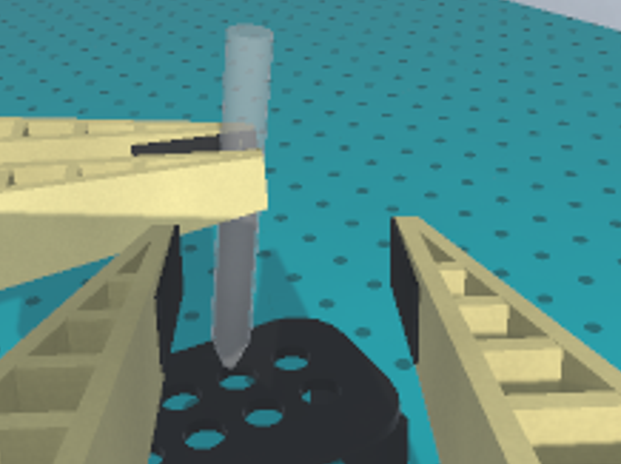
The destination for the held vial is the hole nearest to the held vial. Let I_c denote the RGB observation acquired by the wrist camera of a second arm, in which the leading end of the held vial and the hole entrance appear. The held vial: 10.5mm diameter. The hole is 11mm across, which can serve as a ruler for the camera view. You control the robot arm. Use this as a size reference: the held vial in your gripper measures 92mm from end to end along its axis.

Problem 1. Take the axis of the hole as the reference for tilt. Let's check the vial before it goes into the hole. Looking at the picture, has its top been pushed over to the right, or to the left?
Right

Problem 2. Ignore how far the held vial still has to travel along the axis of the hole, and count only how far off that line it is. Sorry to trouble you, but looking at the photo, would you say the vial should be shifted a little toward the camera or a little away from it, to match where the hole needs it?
away

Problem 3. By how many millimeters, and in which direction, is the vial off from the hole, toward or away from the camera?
3.8 mm toward the camera

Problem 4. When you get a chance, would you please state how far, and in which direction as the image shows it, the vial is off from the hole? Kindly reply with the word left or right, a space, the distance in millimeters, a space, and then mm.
left 2.0 mm

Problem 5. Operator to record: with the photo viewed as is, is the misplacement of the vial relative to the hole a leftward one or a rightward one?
Leftward

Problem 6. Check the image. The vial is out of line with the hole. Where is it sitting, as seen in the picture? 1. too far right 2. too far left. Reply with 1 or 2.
2
